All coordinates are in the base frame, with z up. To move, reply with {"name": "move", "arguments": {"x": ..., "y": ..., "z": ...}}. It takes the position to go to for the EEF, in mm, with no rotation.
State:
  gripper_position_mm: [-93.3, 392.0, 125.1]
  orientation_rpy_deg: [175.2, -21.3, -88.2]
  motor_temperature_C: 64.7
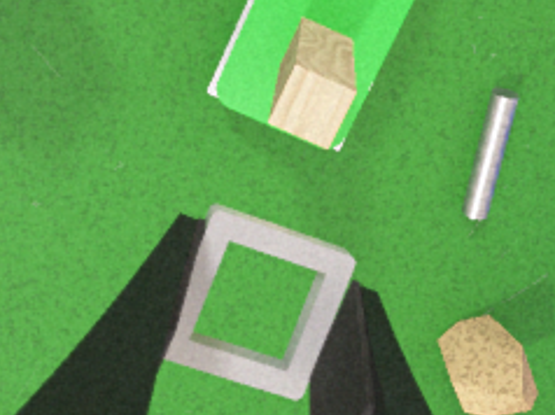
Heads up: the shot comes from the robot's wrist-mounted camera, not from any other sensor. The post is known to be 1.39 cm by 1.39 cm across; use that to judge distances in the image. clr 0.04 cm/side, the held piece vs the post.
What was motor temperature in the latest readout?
64.7 C

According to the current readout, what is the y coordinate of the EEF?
392.0 mm

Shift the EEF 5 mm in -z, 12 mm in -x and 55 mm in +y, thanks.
{"name": "move", "arguments": {"x": -105.3, "y": 447.0, "z": 120.1}}
